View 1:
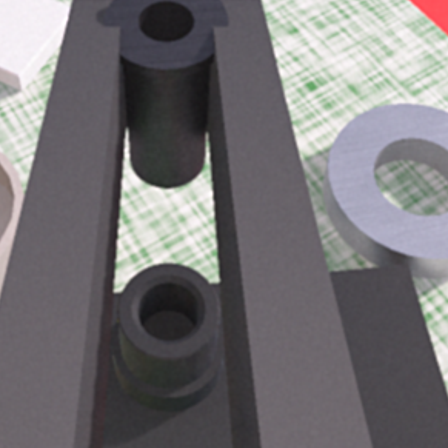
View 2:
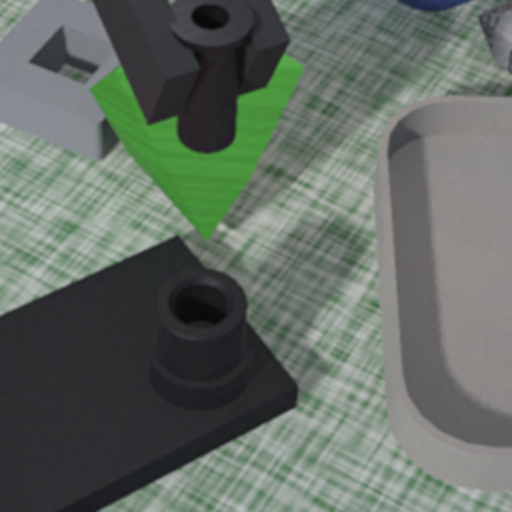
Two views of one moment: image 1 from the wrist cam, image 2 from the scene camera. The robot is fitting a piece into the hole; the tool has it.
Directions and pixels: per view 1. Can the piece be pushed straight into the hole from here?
Yes. It's lined up and straight, so slide it straight in.
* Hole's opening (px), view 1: (168, 308)
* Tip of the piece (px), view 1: (167, 156)
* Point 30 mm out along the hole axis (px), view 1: (168, 242)
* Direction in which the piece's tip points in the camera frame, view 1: [0.01, 0.65, 0.76]
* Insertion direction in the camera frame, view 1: [0.01, 0.64, 0.77]
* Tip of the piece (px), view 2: (206, 132)
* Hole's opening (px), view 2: (201, 302)
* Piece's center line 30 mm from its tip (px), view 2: (210, 28)
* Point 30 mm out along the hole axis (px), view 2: (203, 221)
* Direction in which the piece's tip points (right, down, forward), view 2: [-0.07, 0.67, 0.74]
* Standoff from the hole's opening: 59.2 mm
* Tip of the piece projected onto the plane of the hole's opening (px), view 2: (202, 302)
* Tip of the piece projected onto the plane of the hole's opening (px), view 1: (167, 307)
